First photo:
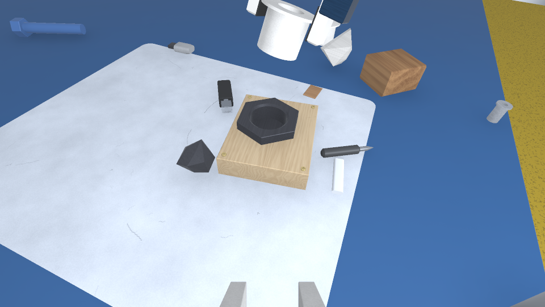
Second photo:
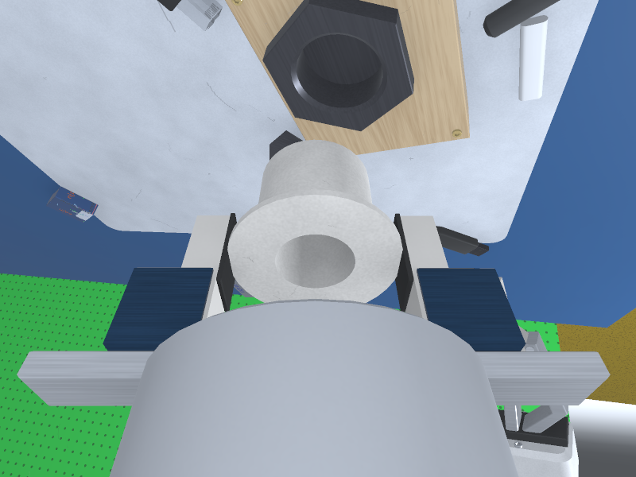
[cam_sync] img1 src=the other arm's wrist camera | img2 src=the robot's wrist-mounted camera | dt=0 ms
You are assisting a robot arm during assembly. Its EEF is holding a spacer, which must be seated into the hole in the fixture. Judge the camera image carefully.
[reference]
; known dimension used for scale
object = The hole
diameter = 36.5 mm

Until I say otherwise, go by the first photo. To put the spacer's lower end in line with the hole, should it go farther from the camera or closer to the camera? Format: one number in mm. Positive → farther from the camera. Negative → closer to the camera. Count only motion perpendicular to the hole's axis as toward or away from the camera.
-7.4

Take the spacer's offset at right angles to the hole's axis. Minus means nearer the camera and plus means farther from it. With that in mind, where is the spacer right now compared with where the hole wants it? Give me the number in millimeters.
+7.4 mm

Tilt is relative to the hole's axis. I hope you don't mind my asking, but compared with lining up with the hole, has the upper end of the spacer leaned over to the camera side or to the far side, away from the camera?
Far side

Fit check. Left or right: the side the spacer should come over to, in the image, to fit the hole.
Left

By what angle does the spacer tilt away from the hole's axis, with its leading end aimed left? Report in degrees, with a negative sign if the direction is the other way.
16
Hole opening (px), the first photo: (268, 115)
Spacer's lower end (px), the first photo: (277, 51)
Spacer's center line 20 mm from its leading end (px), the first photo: (285, 26)
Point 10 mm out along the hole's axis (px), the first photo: (269, 107)
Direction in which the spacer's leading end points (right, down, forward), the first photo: [-0.32, 0.75, 0.58]
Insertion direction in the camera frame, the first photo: [-0.05, 0.69, 0.73]
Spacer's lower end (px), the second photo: (315, 186)
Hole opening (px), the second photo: (338, 77)
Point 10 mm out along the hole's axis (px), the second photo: (335, 94)
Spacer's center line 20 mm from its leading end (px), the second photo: (315, 228)
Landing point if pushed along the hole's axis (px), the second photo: (339, 59)
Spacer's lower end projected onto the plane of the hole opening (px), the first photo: (273, 111)
